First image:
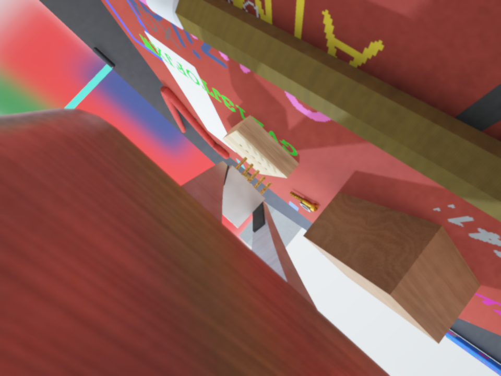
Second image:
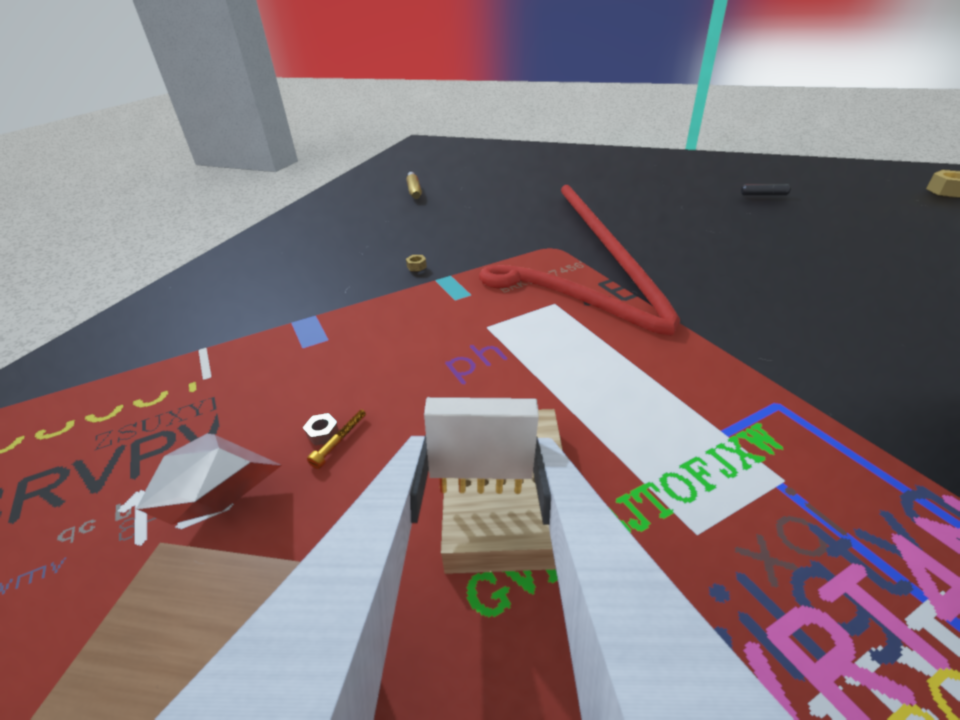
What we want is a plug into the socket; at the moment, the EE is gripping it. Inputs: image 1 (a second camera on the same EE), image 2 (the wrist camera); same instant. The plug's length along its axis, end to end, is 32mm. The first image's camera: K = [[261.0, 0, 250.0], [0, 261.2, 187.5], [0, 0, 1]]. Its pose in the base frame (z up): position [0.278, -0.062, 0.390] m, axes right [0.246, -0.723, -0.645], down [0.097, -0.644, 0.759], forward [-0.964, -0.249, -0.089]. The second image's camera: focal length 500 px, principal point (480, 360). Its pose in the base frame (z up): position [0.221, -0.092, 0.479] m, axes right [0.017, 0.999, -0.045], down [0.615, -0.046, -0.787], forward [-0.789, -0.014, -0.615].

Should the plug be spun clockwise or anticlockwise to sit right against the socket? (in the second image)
anticlockwise

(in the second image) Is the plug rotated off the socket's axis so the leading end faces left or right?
left

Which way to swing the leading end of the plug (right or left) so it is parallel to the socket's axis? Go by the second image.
right

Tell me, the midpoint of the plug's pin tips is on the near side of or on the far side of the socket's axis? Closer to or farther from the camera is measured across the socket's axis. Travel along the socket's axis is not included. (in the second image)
near side

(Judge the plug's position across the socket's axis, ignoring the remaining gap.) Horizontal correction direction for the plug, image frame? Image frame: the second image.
right

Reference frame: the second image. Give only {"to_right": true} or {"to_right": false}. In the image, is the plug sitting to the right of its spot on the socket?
{"to_right": false}

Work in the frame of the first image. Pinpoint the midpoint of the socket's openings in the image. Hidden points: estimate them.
(253, 157)

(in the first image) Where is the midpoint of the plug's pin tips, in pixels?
(258, 170)

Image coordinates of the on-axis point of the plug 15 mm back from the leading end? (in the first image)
(240, 189)

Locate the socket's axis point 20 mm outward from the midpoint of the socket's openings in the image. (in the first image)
(231, 182)

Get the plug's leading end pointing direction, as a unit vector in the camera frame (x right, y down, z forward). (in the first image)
[0.68, -0.72, 0.10]

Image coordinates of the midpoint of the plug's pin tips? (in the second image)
(480, 490)

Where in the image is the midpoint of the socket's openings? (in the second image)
(502, 481)

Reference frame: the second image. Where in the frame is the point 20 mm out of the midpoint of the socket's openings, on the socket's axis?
(500, 433)

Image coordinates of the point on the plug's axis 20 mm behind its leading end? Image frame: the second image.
(481, 440)

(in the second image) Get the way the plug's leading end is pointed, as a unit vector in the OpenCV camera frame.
[-0.01, 0.79, 0.61]

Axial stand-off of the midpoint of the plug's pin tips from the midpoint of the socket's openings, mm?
4.7 mm

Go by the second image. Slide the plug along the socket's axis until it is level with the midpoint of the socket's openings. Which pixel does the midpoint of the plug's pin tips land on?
(481, 501)

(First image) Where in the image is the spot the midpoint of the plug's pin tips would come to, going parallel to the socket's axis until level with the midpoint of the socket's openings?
(264, 164)

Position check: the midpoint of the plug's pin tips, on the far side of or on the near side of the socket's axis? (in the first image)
near side

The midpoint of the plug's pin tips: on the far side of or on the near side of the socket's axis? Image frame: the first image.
near side
